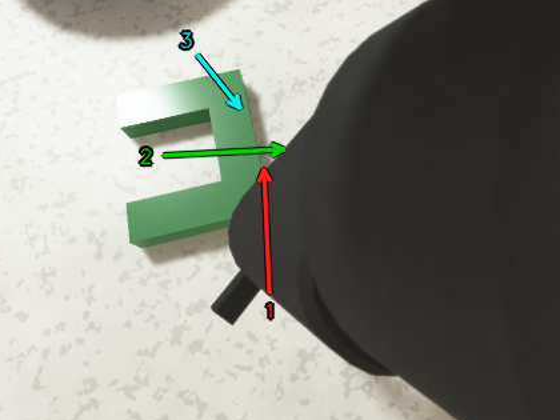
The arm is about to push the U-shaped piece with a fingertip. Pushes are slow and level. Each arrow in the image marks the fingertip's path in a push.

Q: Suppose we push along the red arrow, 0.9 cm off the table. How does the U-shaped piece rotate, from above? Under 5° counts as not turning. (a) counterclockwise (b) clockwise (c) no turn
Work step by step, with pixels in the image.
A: The push goes from [269, 292] to [264, 170].
In the image, it goes mostly up.
The center of mass is at [203, 151].
The push's line passes right of the center of mass.
Pushing up, right of the center of mass, turns it counterclockwise.
Answer: a
